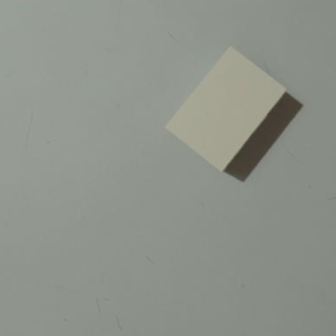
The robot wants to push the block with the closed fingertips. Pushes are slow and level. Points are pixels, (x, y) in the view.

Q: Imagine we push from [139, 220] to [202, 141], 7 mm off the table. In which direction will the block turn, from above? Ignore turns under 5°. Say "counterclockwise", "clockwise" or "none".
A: none
